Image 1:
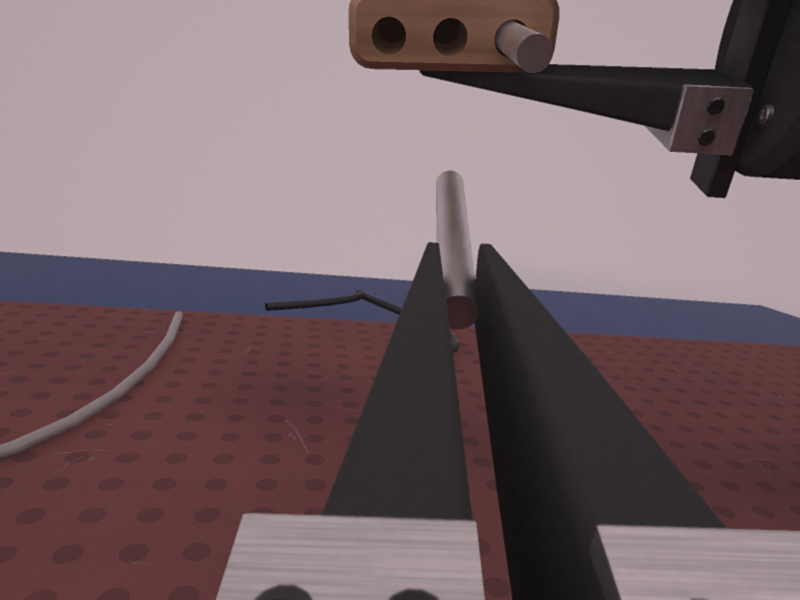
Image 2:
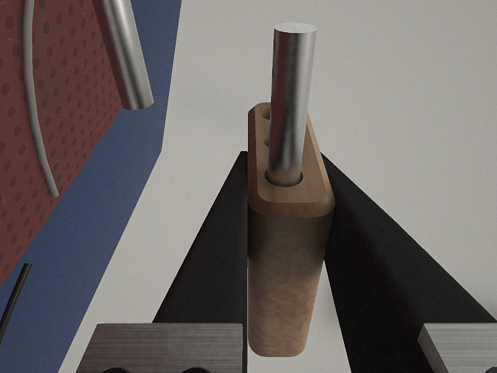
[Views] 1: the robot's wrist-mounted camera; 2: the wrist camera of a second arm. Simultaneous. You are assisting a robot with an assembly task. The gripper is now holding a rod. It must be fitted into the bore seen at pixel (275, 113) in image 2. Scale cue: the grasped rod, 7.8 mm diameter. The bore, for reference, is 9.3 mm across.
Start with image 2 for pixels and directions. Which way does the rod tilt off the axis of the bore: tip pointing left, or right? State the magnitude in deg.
3 degrees right
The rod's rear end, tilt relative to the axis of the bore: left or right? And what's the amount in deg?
3 degrees left
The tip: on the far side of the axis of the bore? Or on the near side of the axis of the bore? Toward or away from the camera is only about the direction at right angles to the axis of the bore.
near side
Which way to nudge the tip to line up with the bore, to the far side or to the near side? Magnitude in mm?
14 mm to the far side
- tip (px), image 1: [449, 183]
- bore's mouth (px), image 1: [388, 35]
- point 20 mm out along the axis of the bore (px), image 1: [385, 43]
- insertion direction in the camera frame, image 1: [0.02, -0.51, 0.86]
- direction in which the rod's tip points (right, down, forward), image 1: [0.05, -0.56, 0.83]
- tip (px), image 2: [138, 103]
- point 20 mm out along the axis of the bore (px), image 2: [278, 48]
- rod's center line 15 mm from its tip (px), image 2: [121, 41]
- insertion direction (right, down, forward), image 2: [0.00, 0.79, 0.62]
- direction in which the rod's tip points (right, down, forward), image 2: [0.05, 0.80, 0.60]
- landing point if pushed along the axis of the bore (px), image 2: [146, 143]
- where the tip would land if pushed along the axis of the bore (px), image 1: [447, 171]
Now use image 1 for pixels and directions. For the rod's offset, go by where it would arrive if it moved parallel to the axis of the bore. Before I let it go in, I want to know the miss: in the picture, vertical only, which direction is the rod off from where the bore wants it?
Down
